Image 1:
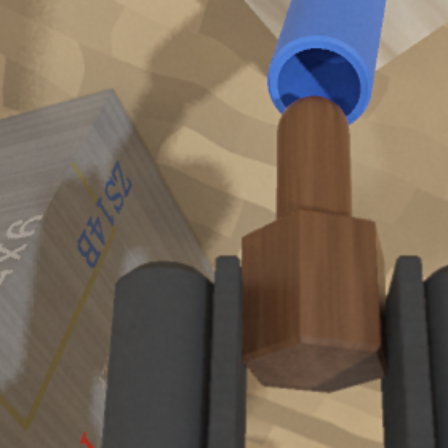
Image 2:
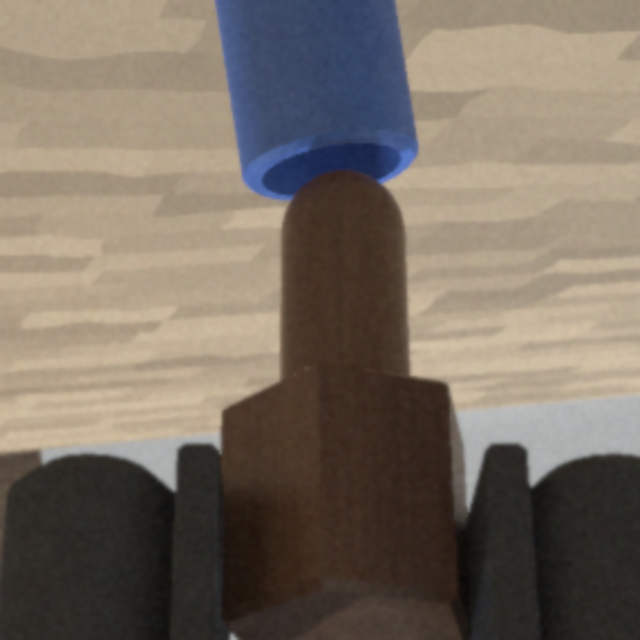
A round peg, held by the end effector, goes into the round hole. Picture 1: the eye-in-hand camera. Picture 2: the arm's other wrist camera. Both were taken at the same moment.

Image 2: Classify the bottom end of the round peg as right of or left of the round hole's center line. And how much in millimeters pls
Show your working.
Tip at [342, 185], round hole at [331, 170]
Gap along the axis ≈ 1.5 mm
Pushed straight in, it lands at [338, 163]
Its miss has a component of 8.4 px right
Scale that way ≈ 14.94 px/mm
Offset = 8.4 / 14.94 = 0.6 mm
Final answer: Right, 0.6 mm
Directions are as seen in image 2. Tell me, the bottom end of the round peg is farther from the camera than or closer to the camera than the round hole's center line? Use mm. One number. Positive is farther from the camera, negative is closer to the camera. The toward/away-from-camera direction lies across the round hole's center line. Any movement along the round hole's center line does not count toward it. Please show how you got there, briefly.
Image 2: tip at [342, 185], round hole at [331, 170]
Image 1: tip at [312, 104], round hole at [318, 87]
Let g be the gap along the axis, d the offset away from image 2's camera, and s the offset to the right in image 2
s ≈ 0.6 mm
In image 2 it looks 1.0 mm out along the axis: 0.95 g + 0.32 d = 1.0
In image 1 it looks 1.9 mm out along the axis: 0.52 g - 0.82 d + 0.22 s = 1.9
Solving: g = 1.5 mm, d = -1.2 mm
Final answer: -1.2
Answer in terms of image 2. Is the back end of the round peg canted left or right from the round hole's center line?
Left
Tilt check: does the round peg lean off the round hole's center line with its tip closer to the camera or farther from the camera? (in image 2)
Farther
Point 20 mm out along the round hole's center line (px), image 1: [292, 197]
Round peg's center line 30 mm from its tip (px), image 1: [316, 350]
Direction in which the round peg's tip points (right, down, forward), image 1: [0.00, -0.93, 0.37]
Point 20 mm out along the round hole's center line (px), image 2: [377, 462]
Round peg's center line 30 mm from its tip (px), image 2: [348, 603]
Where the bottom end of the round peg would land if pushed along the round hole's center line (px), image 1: [314, 97]
